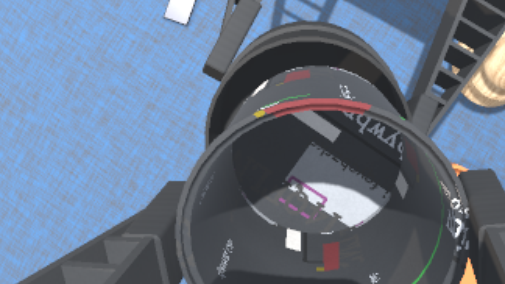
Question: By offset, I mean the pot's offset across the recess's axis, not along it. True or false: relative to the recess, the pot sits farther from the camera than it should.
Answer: True
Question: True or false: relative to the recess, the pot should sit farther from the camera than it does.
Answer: False
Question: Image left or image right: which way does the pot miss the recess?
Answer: Image right
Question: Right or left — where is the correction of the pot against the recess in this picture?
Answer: Left
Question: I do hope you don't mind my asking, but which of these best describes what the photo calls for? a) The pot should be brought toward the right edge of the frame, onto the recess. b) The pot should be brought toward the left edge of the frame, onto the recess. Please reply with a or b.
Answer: b
